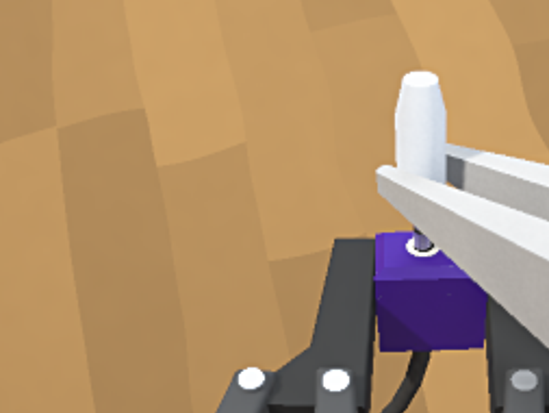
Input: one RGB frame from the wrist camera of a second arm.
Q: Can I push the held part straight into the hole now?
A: Yes. It's lined up and straight, so slide it straight in.
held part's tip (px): (422, 246)
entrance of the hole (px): (423, 246)
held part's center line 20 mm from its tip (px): (421, 160)
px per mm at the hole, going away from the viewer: 3.1
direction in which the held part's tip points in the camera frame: [0.01, 0.82, 0.58]
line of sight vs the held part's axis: 52°
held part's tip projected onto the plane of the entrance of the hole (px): (422, 246)
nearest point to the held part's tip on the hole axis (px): (423, 245)
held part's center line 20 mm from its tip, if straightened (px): (421, 160)
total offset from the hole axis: 0 mm
